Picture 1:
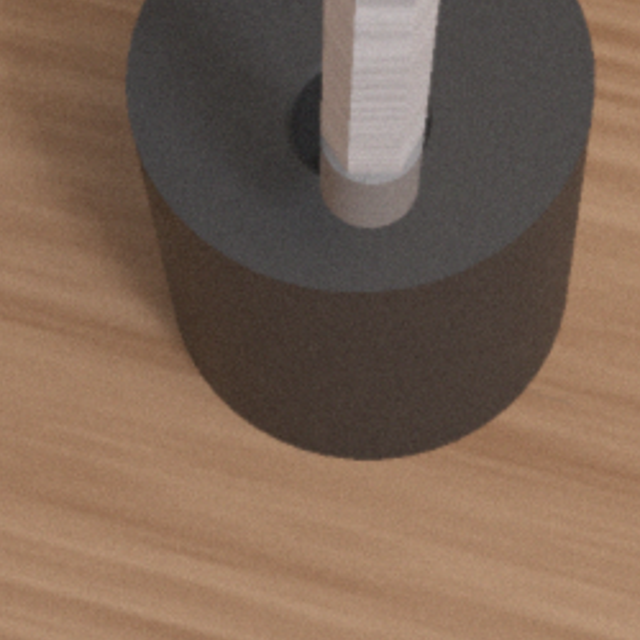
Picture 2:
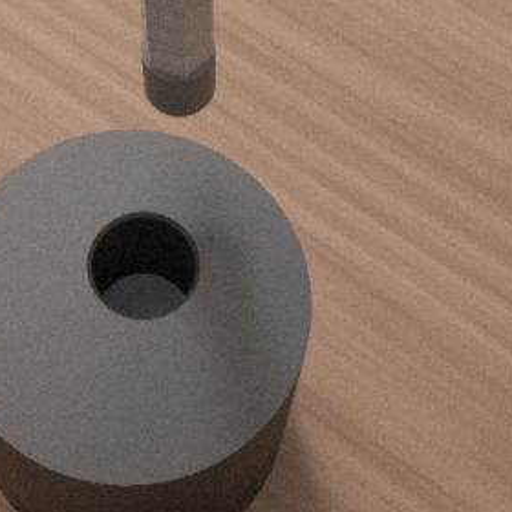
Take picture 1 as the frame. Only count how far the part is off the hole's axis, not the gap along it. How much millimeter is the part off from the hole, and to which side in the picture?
0.7 mm to the right
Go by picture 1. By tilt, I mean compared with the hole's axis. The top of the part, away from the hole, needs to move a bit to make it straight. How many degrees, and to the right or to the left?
2° to the left
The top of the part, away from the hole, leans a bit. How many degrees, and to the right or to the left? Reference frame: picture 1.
2° to the right
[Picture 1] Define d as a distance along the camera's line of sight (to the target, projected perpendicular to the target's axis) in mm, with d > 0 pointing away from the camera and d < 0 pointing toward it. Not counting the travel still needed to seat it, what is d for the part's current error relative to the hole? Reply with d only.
-16.9
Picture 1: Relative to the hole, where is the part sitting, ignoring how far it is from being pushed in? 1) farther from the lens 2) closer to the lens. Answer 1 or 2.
2
